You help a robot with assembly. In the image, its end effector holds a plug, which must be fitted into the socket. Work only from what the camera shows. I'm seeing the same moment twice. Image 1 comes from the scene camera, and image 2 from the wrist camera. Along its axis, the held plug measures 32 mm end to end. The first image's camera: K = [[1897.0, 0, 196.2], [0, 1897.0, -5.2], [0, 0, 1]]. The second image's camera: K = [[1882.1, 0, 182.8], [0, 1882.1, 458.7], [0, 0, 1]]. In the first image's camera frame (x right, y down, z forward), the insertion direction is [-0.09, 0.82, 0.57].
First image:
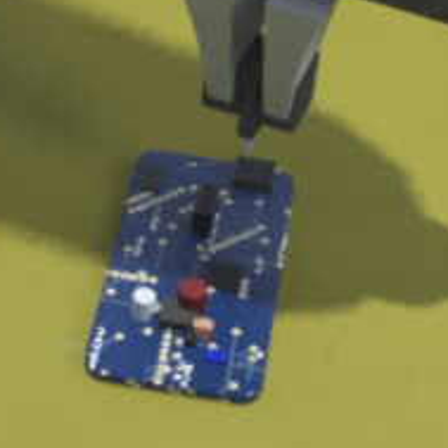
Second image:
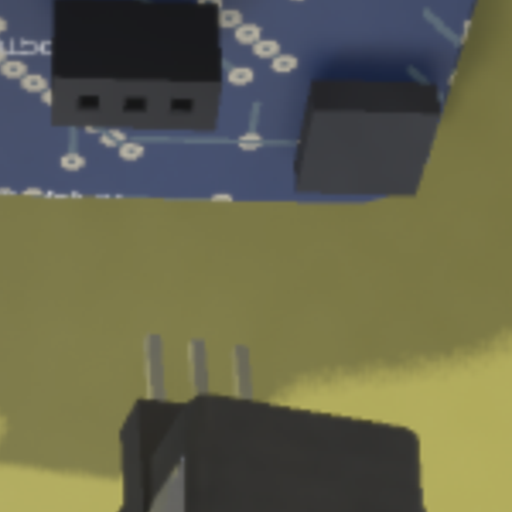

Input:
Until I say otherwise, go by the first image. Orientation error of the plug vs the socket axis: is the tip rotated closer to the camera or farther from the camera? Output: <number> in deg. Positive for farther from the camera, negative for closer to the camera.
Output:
-2.0
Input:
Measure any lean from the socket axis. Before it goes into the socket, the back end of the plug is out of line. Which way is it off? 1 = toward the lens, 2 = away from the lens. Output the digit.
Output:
2
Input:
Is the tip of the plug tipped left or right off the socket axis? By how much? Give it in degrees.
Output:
right, 0.9°
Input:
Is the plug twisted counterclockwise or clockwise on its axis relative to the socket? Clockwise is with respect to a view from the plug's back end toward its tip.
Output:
clockwise
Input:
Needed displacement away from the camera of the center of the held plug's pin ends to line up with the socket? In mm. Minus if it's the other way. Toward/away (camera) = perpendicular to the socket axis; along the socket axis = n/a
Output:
-4.4
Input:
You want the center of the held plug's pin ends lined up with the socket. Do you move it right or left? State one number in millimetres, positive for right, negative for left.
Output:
-9.6
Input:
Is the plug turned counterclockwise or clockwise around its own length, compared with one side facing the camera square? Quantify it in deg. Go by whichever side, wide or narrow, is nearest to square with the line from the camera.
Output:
Unclear from this view: probably between 25.0° clockwise and 3.0° counterclockwise. A closer look or another angle would help.
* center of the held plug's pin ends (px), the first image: [249, 147]
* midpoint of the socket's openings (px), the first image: [206, 197]
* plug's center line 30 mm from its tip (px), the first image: [260, 53]
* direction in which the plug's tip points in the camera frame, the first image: [-0.07, 0.84, 0.54]
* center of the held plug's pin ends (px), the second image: [196, 343]
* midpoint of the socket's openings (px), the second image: [135, 104]
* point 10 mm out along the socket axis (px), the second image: [137, 212]
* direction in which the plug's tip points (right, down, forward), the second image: [-0.06, -0.86, 0.50]
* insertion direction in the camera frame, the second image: [-0.03, -0.87, 0.49]
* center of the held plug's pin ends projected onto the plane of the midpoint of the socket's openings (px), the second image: [190, 183]
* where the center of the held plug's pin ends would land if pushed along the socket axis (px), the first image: [244, 191]
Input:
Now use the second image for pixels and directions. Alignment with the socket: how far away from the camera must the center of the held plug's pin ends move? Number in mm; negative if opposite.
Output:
-9.8
